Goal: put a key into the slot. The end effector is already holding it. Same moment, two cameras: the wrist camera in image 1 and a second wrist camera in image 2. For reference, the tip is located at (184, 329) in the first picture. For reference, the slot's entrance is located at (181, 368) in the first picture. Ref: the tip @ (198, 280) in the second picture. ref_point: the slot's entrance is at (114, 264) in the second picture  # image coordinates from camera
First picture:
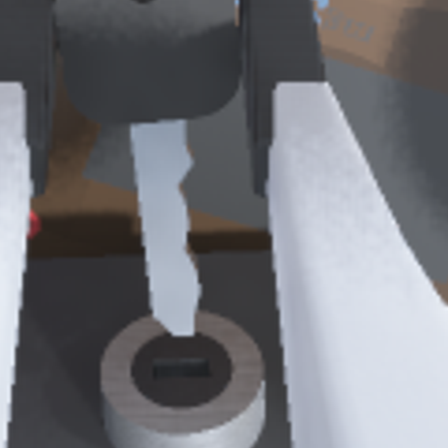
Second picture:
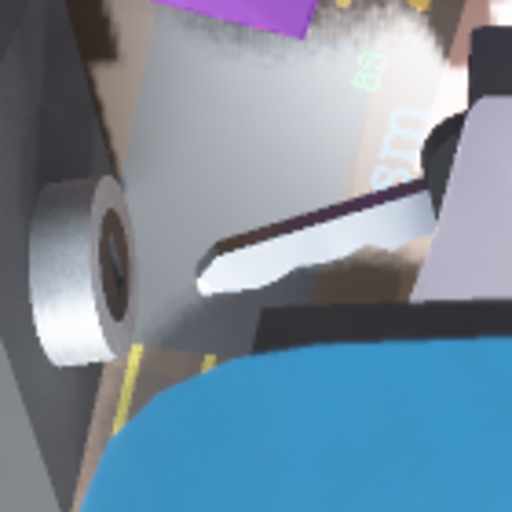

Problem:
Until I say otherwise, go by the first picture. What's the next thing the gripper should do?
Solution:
Swing the key's tail end 3.8 degrees right and 9.8 degrees to the near side, pivoting on its tip. Shift the key 0.06 cm left and 0.41 cm to the far side. Then slide it straight in.
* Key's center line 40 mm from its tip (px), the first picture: (147, 15)
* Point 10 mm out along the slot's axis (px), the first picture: (178, 304)
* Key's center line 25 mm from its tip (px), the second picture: (409, 212)
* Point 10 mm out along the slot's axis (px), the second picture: (201, 252)
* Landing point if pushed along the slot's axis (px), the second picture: (110, 293)
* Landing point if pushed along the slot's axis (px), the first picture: (187, 394)
